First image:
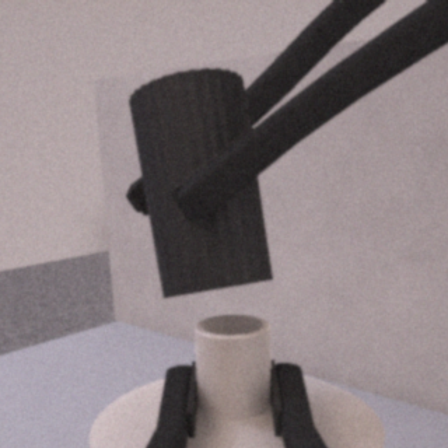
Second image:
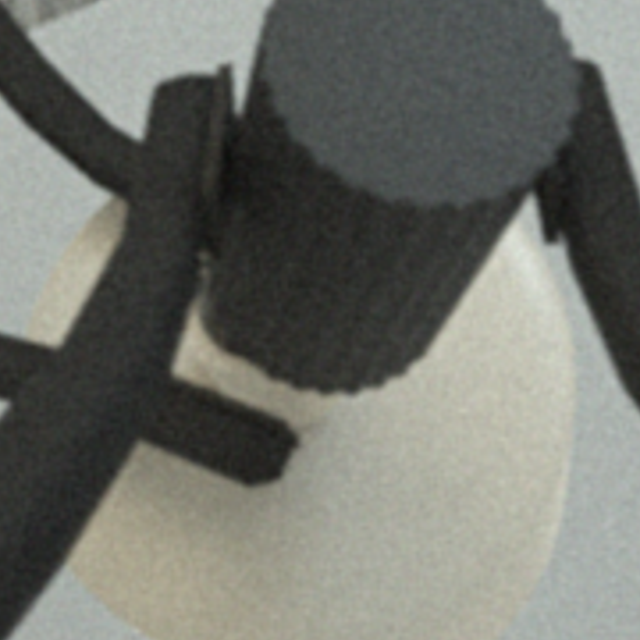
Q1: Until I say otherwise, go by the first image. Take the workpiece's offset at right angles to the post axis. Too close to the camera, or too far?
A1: Too far.
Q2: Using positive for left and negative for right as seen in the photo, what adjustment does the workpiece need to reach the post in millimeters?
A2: -2 mm
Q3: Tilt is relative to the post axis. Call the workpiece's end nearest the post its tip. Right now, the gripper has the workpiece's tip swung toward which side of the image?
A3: Right
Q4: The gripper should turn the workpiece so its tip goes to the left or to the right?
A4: So the tip goes to the left.
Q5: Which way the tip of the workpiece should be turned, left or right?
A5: It should be turned to the left.
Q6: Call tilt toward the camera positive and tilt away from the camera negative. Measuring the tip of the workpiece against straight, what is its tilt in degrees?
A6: +14°
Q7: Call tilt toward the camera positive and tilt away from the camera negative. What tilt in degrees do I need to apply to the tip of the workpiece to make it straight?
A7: -14°
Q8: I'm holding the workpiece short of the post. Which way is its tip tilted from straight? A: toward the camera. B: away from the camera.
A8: A
